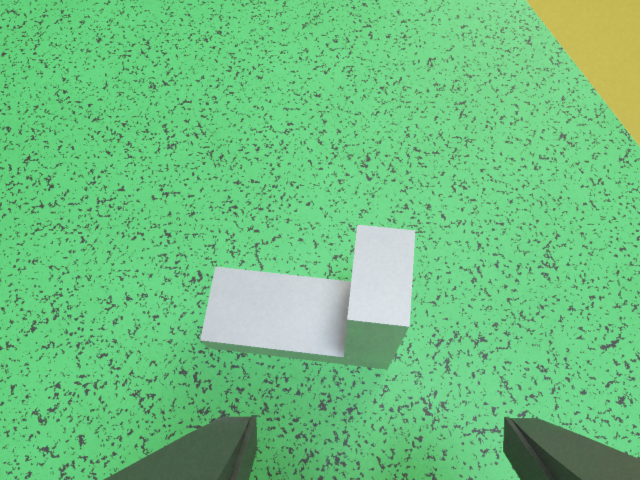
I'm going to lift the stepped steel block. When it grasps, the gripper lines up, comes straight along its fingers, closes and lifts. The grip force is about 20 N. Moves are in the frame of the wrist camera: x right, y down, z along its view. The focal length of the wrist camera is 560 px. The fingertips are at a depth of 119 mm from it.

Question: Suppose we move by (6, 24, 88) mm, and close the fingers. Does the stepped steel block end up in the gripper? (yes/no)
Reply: no

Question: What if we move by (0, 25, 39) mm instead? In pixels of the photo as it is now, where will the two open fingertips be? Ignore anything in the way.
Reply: (273, 471) and (458, 473)

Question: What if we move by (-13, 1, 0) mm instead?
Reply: (196, 438) and (442, 439)

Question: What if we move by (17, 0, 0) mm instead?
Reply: (338, 432) and (585, 433)
